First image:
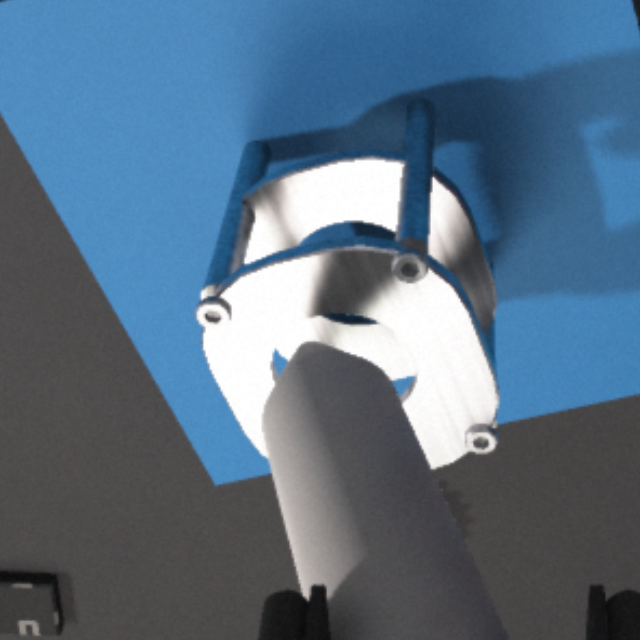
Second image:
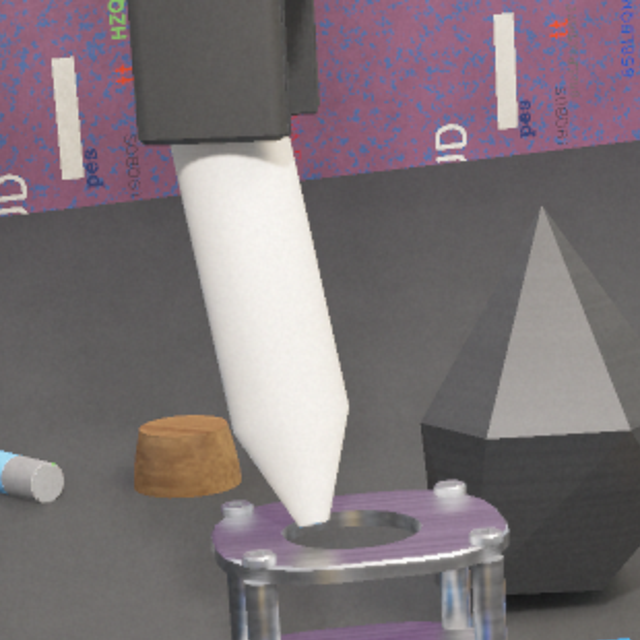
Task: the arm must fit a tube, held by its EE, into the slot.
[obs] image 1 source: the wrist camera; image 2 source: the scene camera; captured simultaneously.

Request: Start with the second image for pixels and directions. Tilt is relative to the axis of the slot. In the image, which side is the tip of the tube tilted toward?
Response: Right
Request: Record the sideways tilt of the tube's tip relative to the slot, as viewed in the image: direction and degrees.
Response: Right, 9°
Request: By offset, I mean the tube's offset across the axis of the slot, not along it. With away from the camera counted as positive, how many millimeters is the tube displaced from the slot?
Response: -3.7 mm
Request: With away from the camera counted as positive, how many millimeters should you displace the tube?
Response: 3.7 mm
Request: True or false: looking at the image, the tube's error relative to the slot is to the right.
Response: False
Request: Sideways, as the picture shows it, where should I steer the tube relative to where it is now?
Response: Further right
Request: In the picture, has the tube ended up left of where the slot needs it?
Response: Yes
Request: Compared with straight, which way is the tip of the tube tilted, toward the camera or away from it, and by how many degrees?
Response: Toward the camera, 19°
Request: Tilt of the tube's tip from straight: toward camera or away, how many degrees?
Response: Toward, 19°
